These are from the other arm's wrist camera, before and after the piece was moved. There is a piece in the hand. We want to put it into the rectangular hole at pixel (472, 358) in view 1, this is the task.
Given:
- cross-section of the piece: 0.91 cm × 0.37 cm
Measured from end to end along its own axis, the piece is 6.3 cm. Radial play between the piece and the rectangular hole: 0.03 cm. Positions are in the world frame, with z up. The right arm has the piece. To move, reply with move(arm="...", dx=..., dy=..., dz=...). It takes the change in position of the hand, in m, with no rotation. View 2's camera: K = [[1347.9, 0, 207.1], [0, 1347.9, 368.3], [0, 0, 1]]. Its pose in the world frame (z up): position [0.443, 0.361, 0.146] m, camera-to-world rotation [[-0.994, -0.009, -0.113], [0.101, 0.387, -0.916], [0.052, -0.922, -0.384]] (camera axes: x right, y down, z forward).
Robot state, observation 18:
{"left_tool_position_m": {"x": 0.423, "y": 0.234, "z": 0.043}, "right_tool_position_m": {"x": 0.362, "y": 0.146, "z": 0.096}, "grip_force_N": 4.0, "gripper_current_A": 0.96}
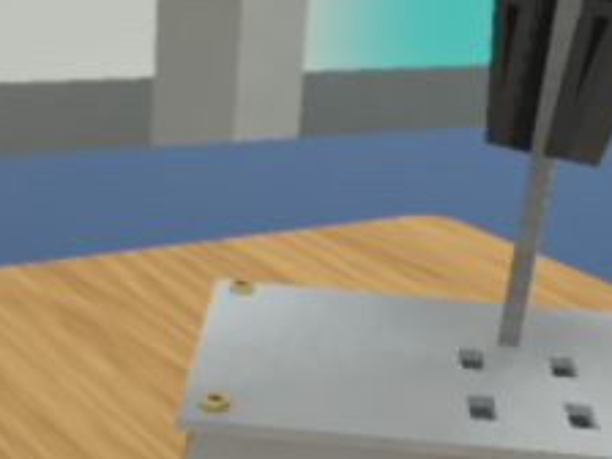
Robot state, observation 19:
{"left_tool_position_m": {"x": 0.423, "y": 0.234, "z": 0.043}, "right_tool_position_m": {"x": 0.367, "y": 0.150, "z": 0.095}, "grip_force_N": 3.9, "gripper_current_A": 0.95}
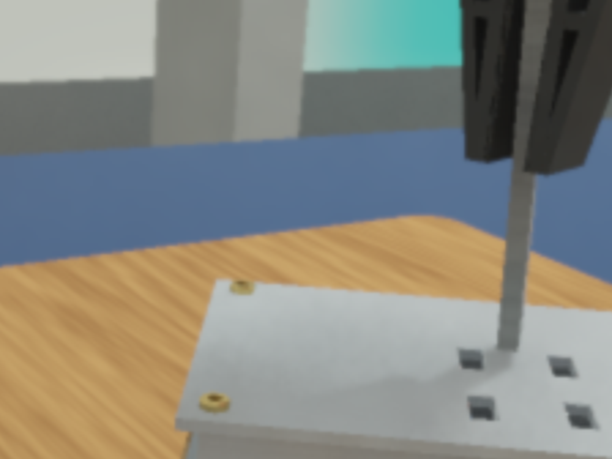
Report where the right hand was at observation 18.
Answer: {"x": 0.362, "y": 0.146, "z": 0.096}
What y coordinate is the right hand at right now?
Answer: 0.150
